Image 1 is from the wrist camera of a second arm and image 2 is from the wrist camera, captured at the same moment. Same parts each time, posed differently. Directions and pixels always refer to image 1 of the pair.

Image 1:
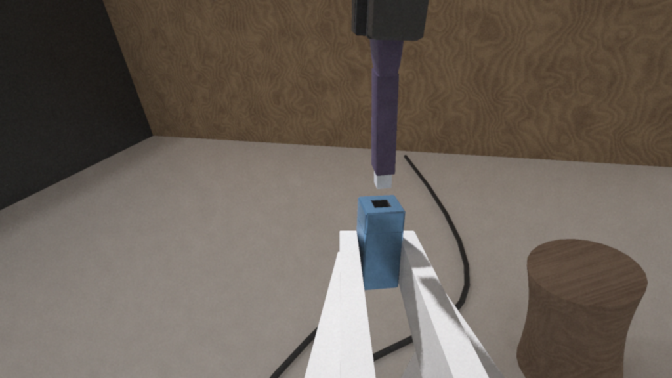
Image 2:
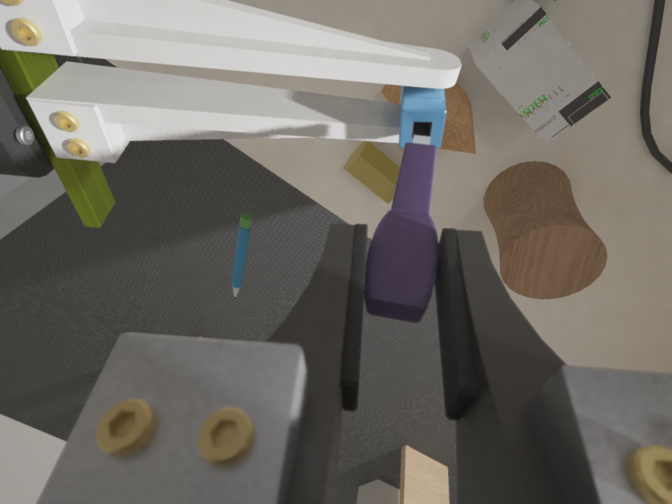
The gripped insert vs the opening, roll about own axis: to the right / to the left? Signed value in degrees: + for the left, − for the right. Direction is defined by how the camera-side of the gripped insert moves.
2

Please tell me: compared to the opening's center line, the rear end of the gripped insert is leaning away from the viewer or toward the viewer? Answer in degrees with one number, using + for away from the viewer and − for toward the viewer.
-7

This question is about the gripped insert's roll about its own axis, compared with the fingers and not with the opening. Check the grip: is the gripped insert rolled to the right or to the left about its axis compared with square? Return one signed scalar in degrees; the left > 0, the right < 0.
0

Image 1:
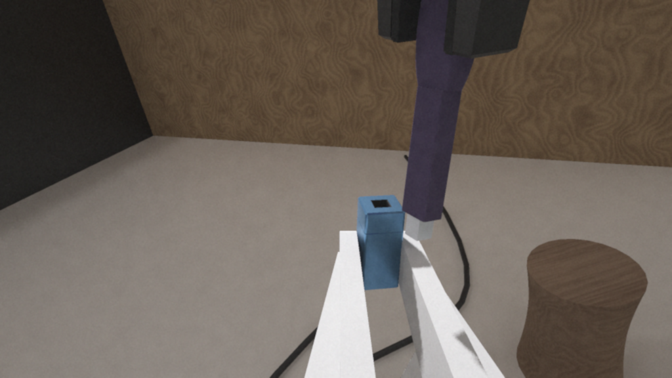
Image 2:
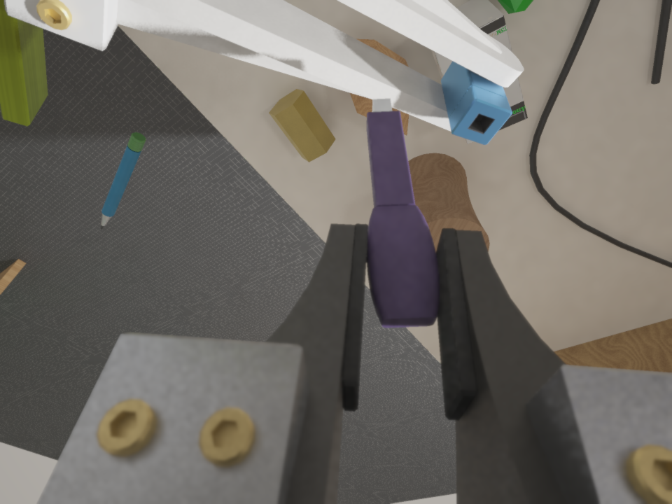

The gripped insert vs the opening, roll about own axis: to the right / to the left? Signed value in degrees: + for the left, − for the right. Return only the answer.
-21

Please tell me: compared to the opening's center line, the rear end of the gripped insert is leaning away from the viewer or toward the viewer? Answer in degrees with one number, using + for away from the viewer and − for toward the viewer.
7

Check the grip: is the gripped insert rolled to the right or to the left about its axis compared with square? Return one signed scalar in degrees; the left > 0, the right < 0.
1

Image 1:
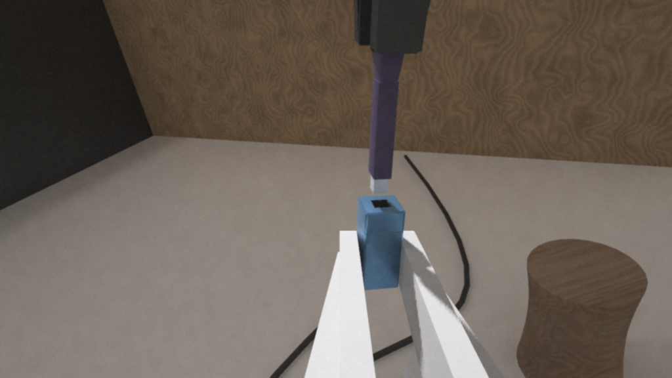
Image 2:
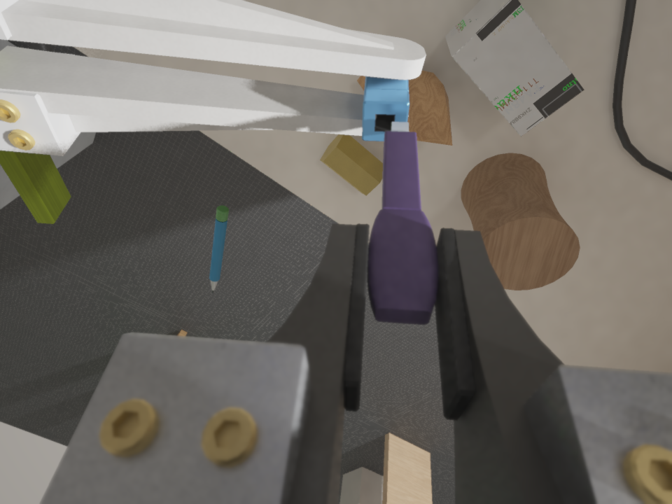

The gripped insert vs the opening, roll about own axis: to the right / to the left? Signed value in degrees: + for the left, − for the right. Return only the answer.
0

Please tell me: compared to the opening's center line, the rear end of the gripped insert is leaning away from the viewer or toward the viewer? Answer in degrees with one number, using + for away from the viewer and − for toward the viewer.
0

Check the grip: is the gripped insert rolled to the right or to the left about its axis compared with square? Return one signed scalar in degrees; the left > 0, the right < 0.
0
